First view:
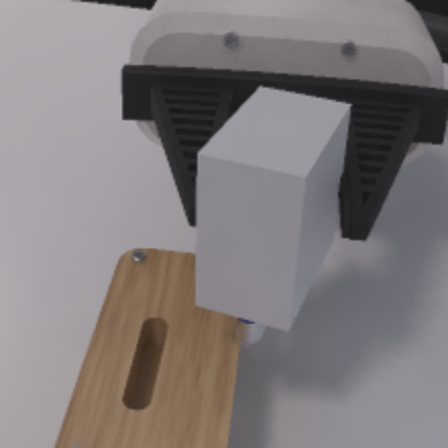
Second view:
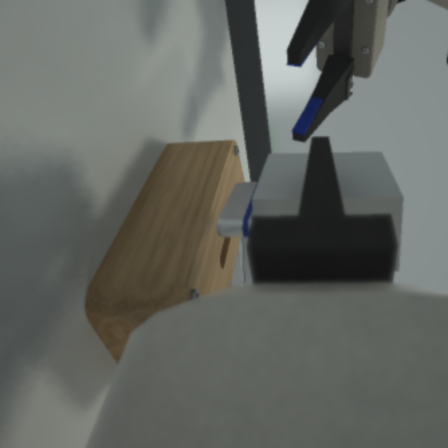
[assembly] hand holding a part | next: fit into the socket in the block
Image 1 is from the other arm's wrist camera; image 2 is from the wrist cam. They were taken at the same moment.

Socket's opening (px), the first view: (146, 360)
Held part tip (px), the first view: (265, 306)
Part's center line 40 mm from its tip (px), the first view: (277, 164)
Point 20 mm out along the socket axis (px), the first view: (147, 295)
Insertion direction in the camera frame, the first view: [-0.04, 0.79, 0.61]
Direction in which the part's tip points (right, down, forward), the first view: [-0.01, 0.79, 0.61]
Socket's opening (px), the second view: (229, 232)
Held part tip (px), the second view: (228, 207)
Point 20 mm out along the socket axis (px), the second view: (281, 230)
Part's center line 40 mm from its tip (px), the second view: (359, 205)
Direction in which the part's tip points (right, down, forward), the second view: [-1.00, 0.02, 0.02]
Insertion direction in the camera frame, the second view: [-1.00, 0.05, 0.04]
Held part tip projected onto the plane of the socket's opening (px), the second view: (203, 208)
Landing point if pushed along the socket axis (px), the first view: (262, 330)
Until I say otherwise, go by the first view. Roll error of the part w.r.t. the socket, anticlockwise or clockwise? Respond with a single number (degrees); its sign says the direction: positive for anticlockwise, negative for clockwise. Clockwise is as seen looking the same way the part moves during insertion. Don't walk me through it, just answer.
-16.2
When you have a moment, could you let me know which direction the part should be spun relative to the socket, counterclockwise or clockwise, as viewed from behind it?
Counterclockwise
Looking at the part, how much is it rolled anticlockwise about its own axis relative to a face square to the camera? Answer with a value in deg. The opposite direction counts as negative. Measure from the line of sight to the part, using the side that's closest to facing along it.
-15.8
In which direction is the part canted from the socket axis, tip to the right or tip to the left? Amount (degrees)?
Right, 2.2 degrees
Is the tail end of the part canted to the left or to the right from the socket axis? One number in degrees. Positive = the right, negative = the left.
-2.2
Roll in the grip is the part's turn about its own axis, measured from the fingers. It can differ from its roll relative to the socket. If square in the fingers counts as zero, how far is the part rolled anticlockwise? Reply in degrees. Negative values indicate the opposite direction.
-16.2
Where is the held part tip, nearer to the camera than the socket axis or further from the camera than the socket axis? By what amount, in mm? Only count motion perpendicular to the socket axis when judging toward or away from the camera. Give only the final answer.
Further, 14.7 mm
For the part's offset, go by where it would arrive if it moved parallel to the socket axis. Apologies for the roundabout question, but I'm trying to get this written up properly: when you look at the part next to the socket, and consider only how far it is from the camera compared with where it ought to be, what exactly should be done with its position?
Move it closer to the camera
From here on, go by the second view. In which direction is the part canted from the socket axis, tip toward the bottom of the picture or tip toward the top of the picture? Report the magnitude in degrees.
Up, 1.6 degrees
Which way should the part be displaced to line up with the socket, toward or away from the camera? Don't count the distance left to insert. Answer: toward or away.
away
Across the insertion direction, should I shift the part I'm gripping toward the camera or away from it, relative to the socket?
I should shift it away from the camera.
